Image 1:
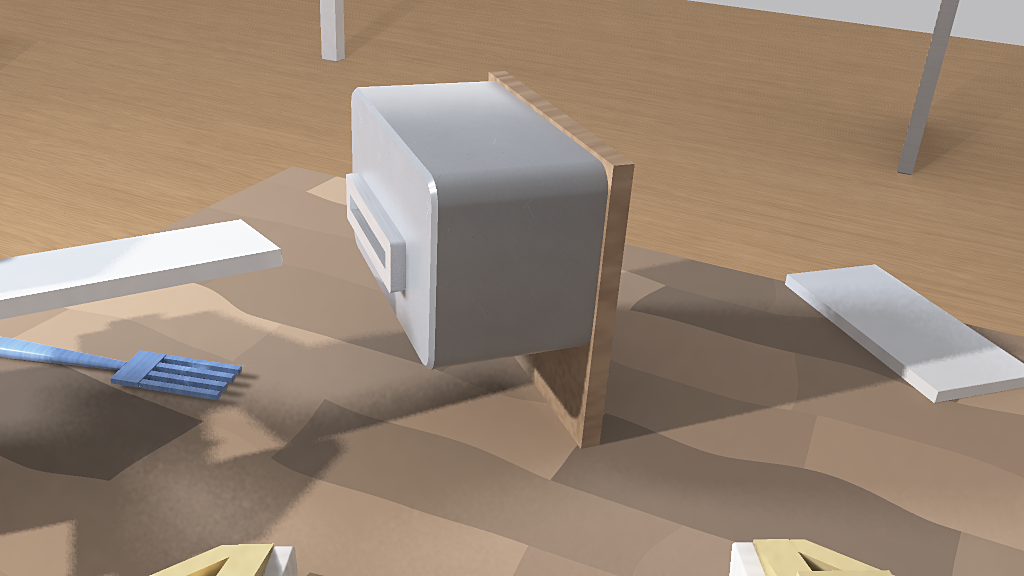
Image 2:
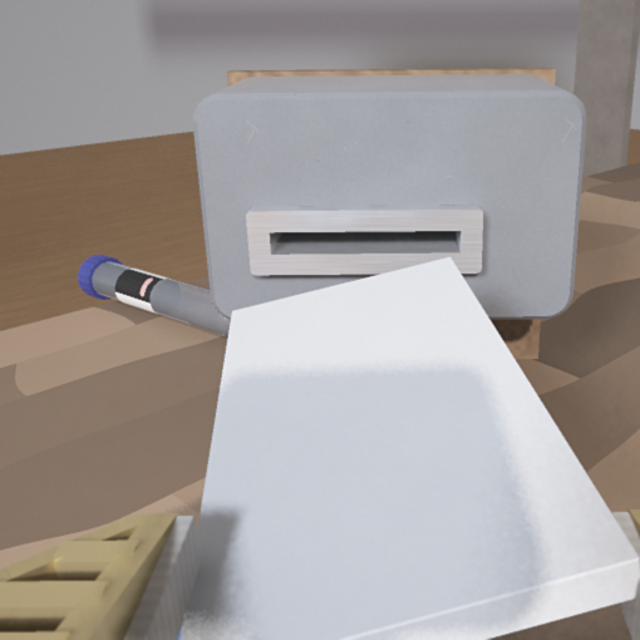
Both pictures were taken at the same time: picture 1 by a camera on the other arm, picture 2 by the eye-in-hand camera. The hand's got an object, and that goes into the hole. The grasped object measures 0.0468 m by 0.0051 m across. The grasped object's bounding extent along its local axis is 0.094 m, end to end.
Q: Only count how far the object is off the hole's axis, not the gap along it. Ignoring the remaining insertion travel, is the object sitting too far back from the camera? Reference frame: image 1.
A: Yes.
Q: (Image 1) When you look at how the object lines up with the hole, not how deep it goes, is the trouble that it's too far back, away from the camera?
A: Yes
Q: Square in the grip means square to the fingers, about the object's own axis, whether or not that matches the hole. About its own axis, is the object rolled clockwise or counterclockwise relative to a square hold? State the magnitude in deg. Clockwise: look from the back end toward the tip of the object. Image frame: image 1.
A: Counterclockwise, 11°
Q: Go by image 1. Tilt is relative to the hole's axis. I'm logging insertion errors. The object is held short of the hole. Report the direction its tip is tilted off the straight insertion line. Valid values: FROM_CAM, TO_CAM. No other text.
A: FROM_CAM
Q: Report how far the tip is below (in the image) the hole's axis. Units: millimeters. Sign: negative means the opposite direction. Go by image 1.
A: 0
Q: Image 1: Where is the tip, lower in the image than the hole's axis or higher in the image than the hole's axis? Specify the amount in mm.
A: 0 mm
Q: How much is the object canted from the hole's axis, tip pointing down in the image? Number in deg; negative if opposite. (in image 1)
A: -4
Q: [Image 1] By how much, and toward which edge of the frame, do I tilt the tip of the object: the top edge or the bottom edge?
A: 4° toward the bottom edge
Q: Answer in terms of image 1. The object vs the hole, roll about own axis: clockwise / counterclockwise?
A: Counterclockwise
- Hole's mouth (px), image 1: [366, 229]
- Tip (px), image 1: [261, 240]
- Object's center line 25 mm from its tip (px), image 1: [177, 255]
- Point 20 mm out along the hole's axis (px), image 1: [303, 235]
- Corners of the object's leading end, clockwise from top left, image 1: [241, 219], [281, 248], [283, 265], [243, 234]
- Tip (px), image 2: [344, 294]
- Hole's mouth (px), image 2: [365, 242]
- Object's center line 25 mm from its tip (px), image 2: [355, 344]
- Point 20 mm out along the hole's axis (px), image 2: [361, 268]
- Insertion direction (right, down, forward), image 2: [0.00, -0.36, 0.93]
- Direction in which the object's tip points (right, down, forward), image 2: [-0.14, -0.37, 0.92]
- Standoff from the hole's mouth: 32 mm
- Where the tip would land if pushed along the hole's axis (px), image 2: [353, 249]
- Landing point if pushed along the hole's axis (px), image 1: [364, 230]
